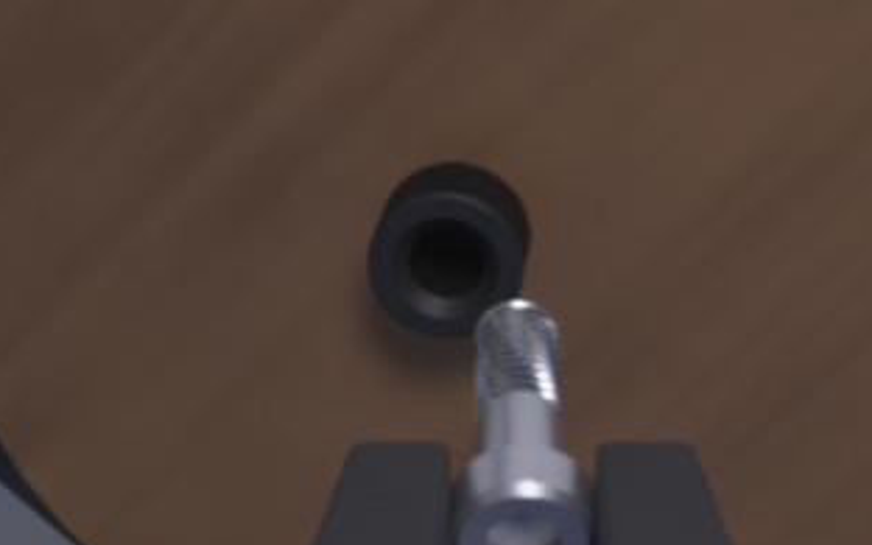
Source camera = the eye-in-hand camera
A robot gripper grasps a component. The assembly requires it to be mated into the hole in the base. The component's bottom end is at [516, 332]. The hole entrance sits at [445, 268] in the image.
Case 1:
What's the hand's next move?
Swing the component's rear end 8° left and 11° towards the camera, pivoting on its tip. Shift the component 9.0 mm left and 13.5 mm away from the camera. Then slide it straight in.
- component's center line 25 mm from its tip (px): [522, 506]
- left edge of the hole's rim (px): [407, 259]
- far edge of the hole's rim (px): [436, 303]
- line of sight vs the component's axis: 36°
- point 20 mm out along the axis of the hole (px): [424, 337]
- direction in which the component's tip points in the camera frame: [-0.02, -0.55, 0.84]
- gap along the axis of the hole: 42.6 mm
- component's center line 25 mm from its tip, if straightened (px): [493, 454]
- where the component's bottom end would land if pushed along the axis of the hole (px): [544, 182]
